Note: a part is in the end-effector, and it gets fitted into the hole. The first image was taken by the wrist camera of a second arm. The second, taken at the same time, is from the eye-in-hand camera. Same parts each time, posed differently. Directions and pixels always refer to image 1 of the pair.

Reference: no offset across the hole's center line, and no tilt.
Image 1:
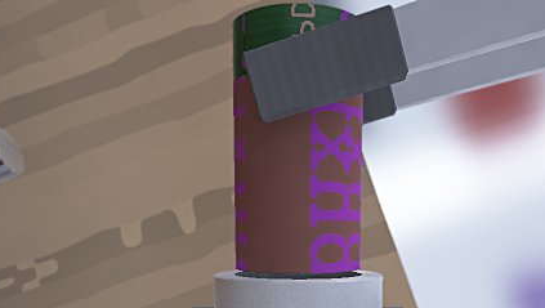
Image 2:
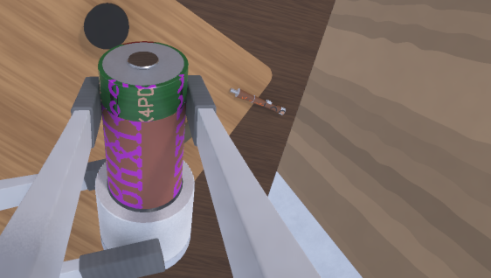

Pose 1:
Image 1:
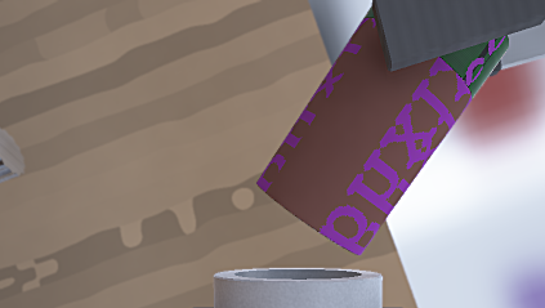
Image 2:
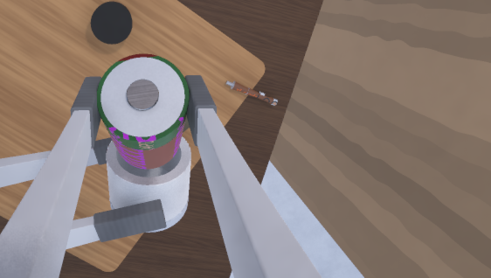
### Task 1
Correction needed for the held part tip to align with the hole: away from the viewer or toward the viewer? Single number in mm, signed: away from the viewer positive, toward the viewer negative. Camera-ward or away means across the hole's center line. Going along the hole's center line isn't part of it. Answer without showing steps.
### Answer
0.8

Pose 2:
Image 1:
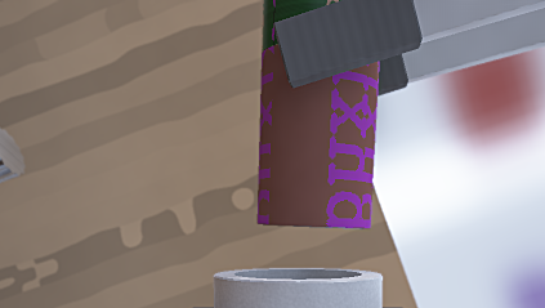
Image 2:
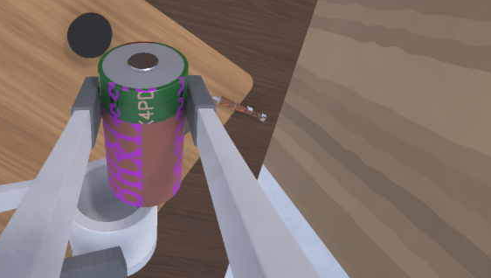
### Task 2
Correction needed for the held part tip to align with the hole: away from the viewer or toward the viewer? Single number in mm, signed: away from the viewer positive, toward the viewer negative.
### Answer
-16.2

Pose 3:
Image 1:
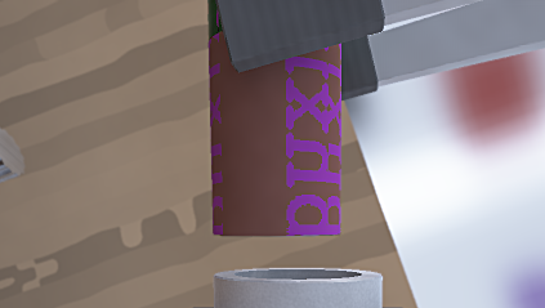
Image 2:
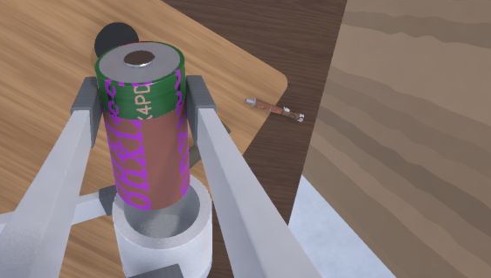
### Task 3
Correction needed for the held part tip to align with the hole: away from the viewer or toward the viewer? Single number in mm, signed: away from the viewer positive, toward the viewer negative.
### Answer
2.3
